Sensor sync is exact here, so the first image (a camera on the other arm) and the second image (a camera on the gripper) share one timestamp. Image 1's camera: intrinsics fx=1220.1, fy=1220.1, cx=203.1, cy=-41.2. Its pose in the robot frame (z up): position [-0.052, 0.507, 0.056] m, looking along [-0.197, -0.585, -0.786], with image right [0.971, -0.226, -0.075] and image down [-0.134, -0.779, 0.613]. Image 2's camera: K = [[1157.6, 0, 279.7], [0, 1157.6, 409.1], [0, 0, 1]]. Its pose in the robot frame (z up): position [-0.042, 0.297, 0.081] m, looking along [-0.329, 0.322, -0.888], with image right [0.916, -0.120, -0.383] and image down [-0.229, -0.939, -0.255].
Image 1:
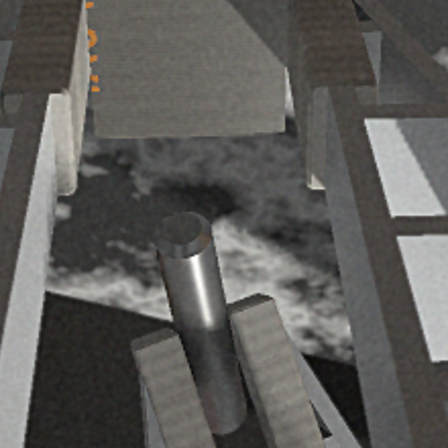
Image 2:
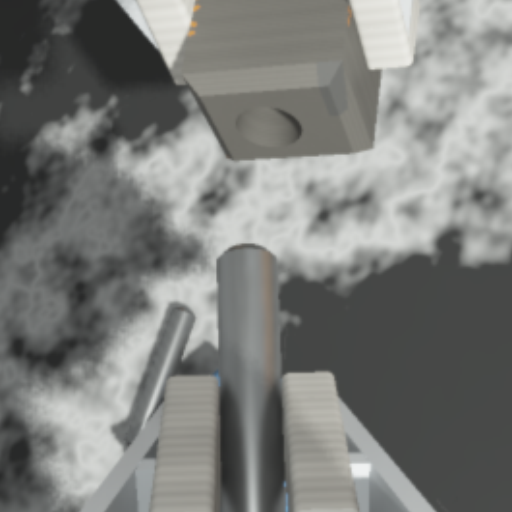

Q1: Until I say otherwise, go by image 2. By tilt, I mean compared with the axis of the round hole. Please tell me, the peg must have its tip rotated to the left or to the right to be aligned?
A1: To the right.
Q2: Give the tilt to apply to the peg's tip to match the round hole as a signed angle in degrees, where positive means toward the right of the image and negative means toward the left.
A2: +9°
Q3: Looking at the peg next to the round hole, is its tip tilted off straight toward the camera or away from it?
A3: Its tip is tilted off toward the camera.
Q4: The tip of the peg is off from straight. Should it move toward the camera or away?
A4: away
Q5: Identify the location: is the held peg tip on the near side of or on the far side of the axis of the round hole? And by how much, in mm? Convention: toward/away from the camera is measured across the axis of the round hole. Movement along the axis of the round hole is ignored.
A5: Near side, 1.4 mm
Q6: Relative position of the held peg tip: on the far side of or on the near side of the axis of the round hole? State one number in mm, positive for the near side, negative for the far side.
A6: 1.4
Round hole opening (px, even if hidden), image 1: (177, 98)
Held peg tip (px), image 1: (181, 228)
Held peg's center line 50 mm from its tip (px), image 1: (222, 415)
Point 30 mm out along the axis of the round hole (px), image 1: (182, 259)
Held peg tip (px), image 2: (246, 251)
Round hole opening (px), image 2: (268, 127)
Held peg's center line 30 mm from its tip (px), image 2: (252, 454)
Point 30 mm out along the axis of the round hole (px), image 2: (242, 302)
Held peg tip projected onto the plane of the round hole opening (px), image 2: (266, 121)
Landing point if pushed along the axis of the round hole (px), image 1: (177, 104)
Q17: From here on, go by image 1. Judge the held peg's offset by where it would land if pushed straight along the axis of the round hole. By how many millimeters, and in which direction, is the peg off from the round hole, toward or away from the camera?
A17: 1.5 mm toward the camera
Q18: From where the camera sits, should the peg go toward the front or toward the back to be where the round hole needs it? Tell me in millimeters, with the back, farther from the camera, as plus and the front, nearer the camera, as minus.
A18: +1.5 mm
